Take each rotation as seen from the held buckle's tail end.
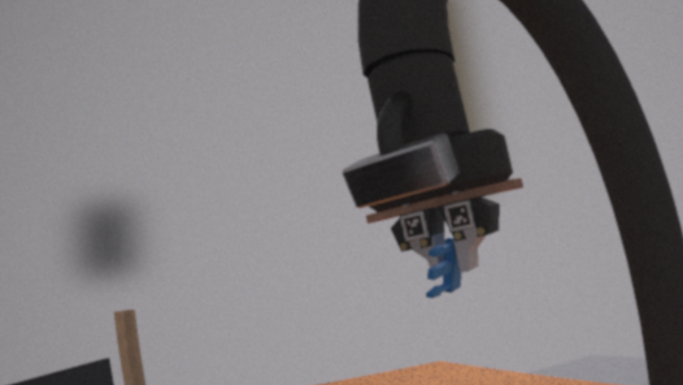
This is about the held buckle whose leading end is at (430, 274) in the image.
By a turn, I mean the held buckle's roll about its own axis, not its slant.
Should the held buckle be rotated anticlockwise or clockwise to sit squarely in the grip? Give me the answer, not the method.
clockwise
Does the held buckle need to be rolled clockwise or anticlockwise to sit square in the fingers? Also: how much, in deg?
18° clockwise
